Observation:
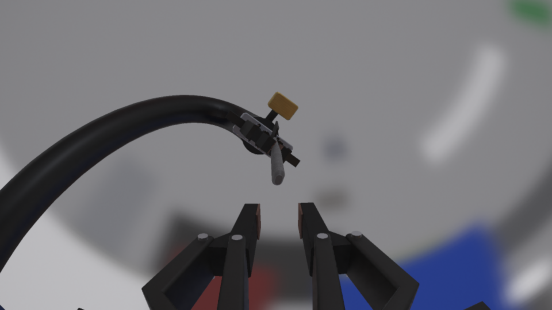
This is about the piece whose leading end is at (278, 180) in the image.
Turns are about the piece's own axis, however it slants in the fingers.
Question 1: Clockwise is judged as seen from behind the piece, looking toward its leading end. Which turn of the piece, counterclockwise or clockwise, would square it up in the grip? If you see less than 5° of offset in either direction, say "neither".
Counterclockwise
